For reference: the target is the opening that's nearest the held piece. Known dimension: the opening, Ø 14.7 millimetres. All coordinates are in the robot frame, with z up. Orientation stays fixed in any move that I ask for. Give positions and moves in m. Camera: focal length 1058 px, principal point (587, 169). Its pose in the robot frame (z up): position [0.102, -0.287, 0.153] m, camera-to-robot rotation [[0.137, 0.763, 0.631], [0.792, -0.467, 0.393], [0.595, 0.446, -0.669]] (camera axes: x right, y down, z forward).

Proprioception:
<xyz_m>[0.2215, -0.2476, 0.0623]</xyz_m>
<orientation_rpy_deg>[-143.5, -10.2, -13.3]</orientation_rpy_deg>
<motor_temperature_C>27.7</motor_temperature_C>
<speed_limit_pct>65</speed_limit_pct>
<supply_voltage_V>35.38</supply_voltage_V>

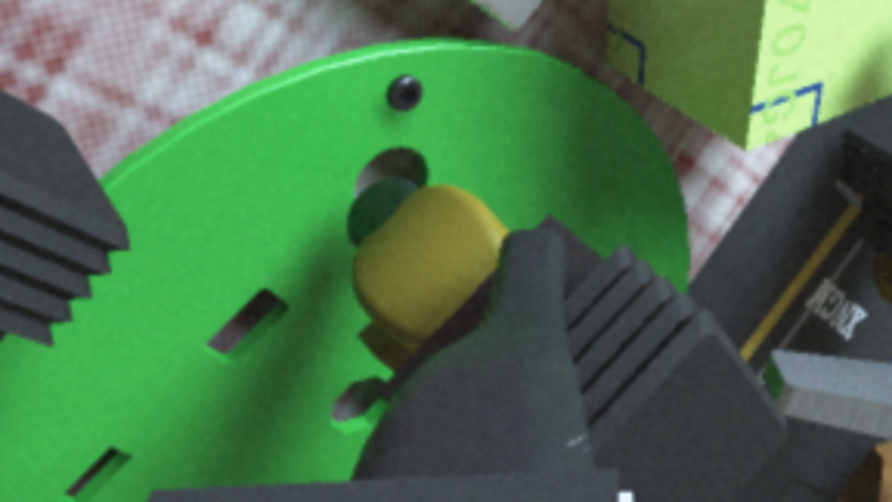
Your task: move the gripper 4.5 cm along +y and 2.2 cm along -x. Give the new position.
[0.1995, -0.2026, 0.0623]
